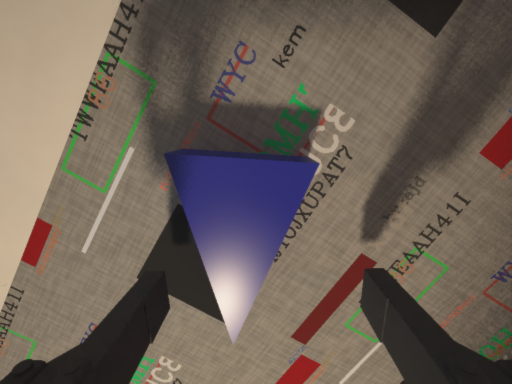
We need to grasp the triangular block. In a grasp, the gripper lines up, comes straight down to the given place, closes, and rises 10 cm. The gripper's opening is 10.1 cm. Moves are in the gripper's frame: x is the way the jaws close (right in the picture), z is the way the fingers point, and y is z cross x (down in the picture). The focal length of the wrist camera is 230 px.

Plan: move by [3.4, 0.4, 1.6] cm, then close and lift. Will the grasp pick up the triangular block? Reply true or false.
false
